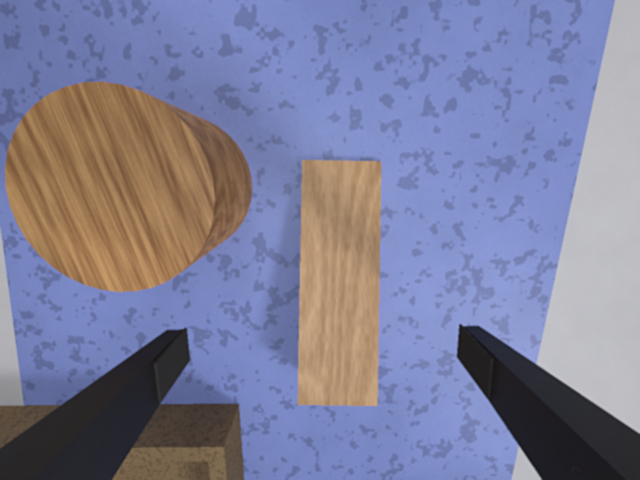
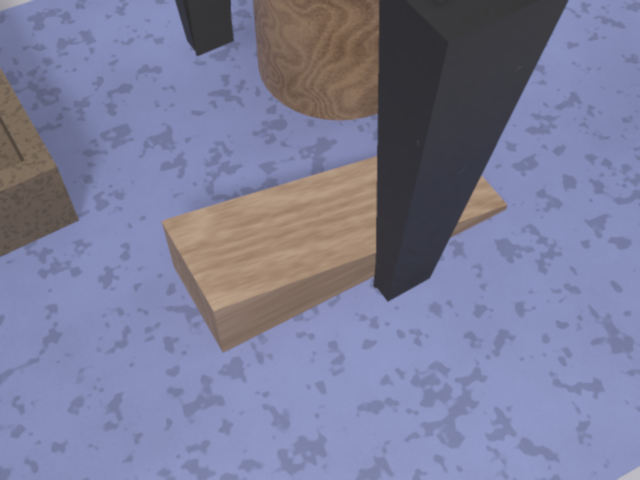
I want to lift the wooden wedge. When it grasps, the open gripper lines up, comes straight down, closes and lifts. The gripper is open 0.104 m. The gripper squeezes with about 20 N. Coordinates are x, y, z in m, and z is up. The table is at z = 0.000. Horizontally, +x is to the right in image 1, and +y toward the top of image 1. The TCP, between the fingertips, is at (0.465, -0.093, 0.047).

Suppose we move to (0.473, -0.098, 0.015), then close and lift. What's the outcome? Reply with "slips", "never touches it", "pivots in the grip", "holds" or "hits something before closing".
holds

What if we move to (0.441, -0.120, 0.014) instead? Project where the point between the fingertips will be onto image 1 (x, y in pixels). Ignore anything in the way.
(274, 358)

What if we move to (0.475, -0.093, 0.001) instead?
(342, 298)

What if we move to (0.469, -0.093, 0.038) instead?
(332, 331)

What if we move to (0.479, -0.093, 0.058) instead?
(364, 358)

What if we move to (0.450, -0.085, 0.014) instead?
(292, 292)

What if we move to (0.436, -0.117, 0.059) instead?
(244, 420)

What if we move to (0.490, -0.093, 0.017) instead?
(376, 310)
